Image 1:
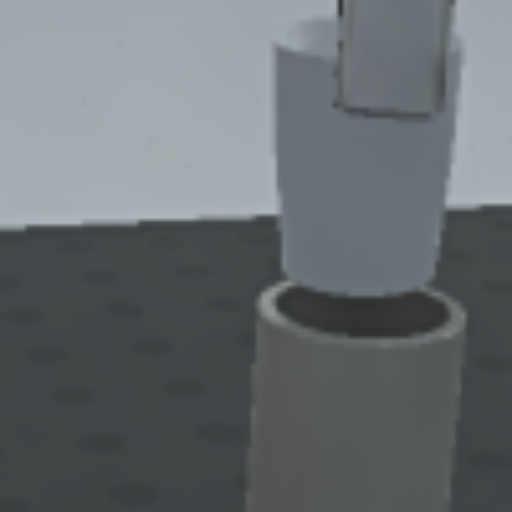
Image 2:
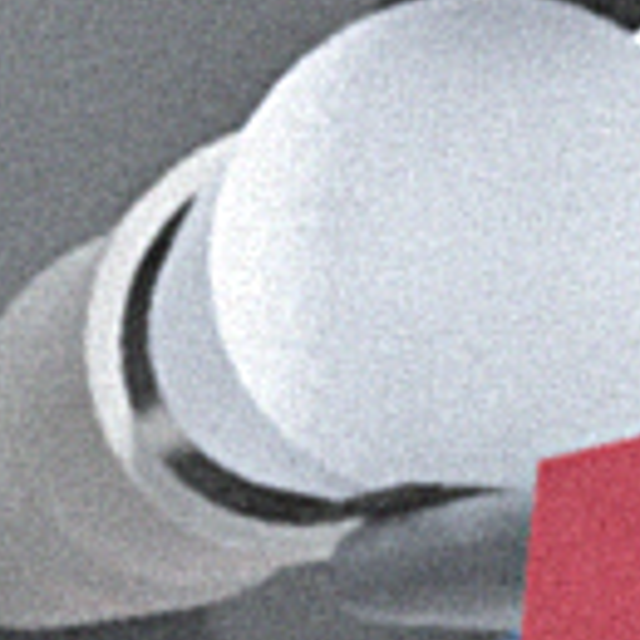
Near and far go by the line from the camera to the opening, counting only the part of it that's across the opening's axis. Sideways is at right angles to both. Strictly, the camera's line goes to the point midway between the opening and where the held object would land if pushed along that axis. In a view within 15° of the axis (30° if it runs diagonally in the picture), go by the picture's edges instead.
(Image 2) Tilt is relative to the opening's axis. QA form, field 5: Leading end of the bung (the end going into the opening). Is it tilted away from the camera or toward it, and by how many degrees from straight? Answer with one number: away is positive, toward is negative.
3°
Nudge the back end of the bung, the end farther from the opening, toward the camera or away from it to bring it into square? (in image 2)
Away from it
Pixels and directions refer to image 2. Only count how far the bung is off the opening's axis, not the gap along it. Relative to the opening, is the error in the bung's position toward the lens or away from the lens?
Toward the lens
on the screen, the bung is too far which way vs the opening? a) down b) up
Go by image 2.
b
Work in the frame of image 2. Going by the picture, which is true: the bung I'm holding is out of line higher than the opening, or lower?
higher
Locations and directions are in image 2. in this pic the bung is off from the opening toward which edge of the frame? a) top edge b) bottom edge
a
